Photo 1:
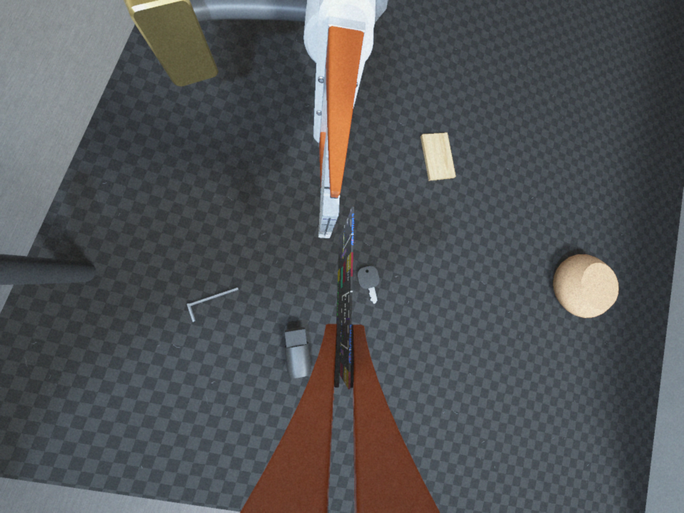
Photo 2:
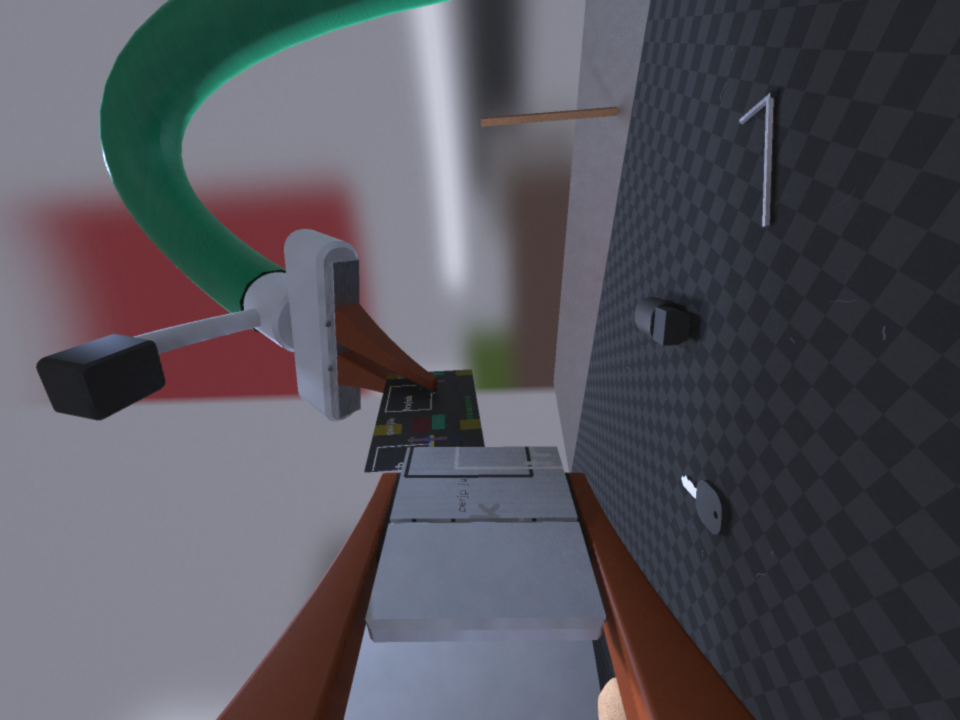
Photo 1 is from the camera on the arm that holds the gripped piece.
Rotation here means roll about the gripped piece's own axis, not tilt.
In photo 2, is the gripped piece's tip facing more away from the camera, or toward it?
toward

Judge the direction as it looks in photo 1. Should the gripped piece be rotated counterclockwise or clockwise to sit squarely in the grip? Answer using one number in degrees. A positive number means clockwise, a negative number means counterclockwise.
-8
